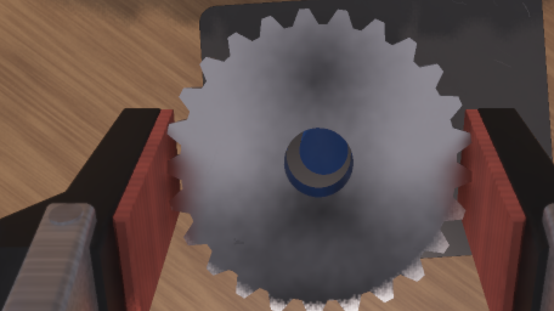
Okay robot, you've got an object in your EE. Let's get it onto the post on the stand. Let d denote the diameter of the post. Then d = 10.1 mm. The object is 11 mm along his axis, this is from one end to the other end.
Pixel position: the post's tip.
x=323, y=150

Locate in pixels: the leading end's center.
x=318, y=155

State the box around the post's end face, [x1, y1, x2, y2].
[299, 126, 348, 174]

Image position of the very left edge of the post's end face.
x=299, y=150

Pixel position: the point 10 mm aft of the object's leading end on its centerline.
x=318, y=162

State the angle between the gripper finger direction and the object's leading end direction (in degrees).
23.3

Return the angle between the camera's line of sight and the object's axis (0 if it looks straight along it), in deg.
6.8

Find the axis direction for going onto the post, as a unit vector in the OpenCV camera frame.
[0.00, 0.01, 1.00]

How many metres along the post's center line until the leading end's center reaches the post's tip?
Hard to tell from nearly end-on: roughly 0.004 to 0.020 m. A side view would settle it.

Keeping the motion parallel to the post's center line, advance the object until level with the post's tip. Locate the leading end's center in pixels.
x=318, y=151

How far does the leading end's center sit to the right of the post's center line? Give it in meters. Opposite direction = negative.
-0.001

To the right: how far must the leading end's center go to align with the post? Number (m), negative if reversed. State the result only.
+0.001

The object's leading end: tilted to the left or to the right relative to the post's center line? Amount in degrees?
0.0°

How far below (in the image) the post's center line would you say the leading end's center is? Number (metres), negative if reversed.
0.000
